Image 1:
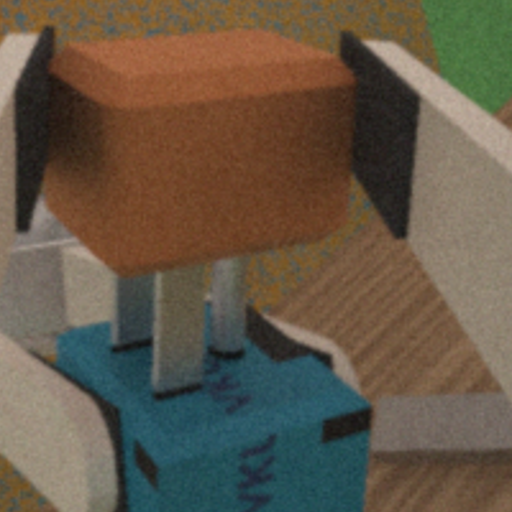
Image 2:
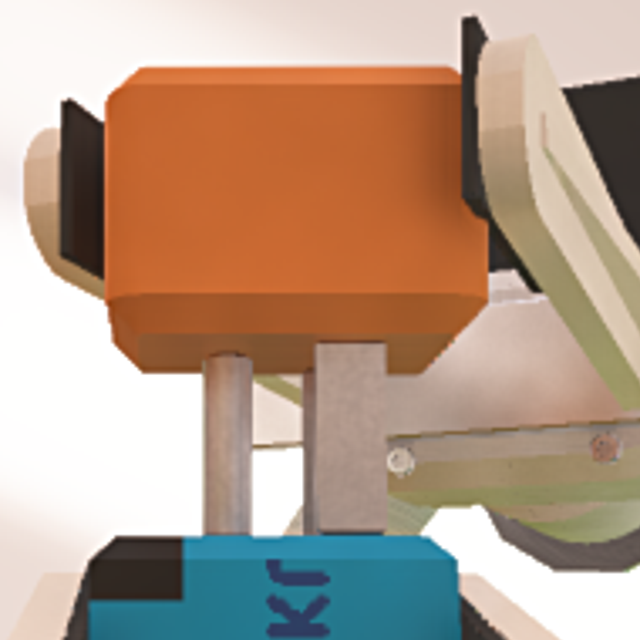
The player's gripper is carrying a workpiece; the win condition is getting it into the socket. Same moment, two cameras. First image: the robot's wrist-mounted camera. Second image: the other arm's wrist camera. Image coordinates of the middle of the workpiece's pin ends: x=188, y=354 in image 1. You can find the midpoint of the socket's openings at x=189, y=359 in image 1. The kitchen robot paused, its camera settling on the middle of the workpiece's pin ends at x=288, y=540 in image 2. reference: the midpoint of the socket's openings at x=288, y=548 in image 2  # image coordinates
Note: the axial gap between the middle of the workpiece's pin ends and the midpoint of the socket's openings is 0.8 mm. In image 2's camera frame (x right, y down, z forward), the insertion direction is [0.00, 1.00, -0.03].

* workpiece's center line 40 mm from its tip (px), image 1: x=200, y=67
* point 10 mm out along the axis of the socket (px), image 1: x=191, y=292
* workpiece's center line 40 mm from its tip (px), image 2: x=287, y=129
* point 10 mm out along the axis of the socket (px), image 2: x=287, y=444
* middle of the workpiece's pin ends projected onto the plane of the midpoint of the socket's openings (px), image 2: x=288, y=548
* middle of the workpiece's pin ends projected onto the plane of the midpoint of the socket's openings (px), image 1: x=188, y=359

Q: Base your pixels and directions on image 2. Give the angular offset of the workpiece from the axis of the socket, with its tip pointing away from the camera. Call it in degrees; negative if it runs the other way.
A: -0.2

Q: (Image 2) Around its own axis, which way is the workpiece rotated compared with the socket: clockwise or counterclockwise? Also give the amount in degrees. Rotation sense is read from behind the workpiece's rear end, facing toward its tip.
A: 0.0 degrees

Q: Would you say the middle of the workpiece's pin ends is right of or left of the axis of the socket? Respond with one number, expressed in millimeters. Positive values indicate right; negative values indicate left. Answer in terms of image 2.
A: 0.0
